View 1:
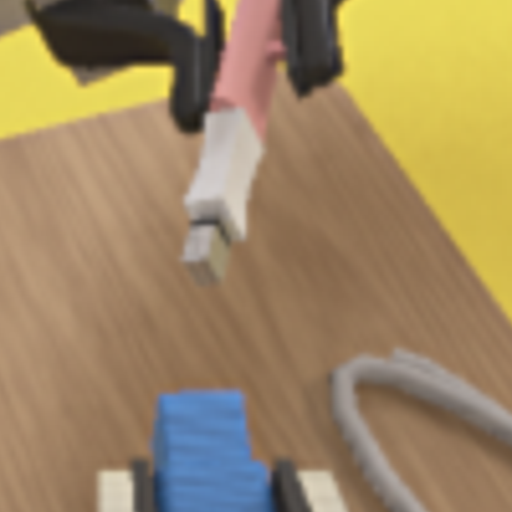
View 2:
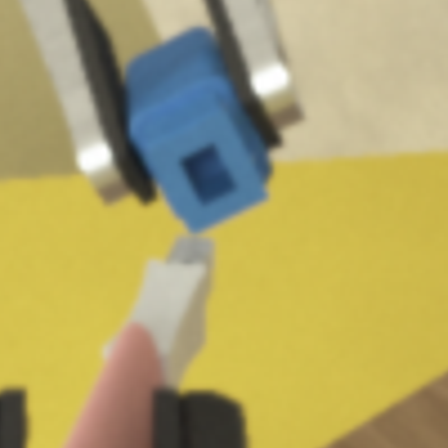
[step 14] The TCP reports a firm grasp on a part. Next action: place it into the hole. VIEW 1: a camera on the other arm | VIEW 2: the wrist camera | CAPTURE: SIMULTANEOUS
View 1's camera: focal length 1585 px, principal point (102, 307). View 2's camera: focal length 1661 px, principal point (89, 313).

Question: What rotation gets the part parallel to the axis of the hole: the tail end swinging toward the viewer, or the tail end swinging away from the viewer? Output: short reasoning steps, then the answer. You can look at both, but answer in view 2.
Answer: Tip at (196, 259)
30 mm back along its center line: (118, 434)
If it were straight, that would be at (220, 390)
The difference has a component of 28.1 px away from the viewer
At about 12.31 px/mm, that's 28.1 / 12.31 = 2.3 mm
Its tail end leans asin(2.3 / 30) = 4° that way, so its tip points toward the viewer
Answer: toward
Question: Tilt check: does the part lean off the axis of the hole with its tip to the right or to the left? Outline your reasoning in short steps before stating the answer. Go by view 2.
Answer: Tip at (196, 259)
30 mm back along its center line: (118, 434)
If it were straight, that would be at (220, 390)
The difference has a component of 110.6 px to the left
At about 13.43 px/mm, that's 110.6 / 13.43 = 8.2 mm
Its tail end leans asin(8.2 / 30) = 16° that way, so its tip points to the right
Answer: right
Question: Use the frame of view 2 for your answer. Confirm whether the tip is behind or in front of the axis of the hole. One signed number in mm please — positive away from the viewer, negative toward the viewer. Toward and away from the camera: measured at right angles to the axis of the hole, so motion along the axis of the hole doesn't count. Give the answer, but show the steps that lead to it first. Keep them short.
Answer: View 2: tip at (196, 259), hole at (208, 174)
View 1: tip at (201, 273), hole at (195, 419)
Let g be the gap along the axis, d the offset away from view 2's camera, and s the offset to the right in view 2
s ≈ -2.8 mm
In view 2 it looks 7.2 mm out along the axis: 0.28 g + 0.96 d + 0.03 s = 7.2
In view 1 it looks 17.1 mm out along the axis: 0.84 g - 0.54 d - 0.05 s = 17.1
Solving: g = 21.1 mm, d = 1.4 mm
Answer: 1.4
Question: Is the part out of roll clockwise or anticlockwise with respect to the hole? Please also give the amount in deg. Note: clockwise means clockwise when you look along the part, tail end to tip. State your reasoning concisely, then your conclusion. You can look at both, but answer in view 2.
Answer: Across its tip, its midline runs from (178, 258) to (214, 261)
Matched to the hole, that would run from (180, 266) to (212, 253)
So it's rolled about 28° clockwise
Answer: clockwise, 28°
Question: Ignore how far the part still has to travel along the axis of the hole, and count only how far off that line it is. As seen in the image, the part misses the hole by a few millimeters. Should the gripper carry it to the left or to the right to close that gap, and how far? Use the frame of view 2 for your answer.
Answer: To the right, 2.8 mm
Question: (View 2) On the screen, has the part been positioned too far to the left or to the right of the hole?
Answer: It has been positioned too far to the left.
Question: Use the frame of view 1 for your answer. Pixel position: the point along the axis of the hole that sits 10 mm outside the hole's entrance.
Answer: (186, 346)
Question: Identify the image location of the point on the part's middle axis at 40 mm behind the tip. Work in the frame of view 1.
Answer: (254, 48)
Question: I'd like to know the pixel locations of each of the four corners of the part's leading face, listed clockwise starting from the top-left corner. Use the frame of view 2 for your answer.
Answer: (178, 234), (215, 237), (214, 285), (178, 281)
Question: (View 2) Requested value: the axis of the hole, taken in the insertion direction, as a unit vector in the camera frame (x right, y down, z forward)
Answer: [0.00, -0.35, 0.94]
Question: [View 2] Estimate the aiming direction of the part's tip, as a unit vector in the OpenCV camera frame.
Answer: [0.25, -0.46, 0.85]
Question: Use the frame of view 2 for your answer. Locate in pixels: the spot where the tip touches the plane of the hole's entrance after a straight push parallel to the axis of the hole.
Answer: (183, 193)
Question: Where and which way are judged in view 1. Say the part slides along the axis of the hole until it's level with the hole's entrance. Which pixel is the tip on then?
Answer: (222, 421)
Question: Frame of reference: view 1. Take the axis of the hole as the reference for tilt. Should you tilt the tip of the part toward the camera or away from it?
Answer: away
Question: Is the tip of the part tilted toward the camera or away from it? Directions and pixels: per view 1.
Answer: toward
